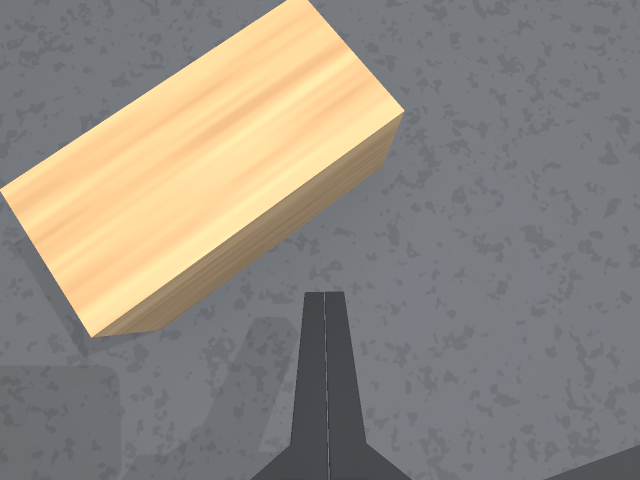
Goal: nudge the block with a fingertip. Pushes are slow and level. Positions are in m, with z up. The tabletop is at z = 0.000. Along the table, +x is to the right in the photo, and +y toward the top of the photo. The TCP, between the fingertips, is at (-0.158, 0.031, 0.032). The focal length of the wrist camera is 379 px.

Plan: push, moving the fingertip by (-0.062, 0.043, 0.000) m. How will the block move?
It slides, and turns clockwise by about 40° (seen from above).

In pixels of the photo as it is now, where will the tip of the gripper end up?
(134, 172)

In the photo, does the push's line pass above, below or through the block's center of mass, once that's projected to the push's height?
Below it

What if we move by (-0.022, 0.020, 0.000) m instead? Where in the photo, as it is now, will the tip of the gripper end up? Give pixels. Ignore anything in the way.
(254, 241)

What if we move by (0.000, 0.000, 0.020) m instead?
(324, 304)
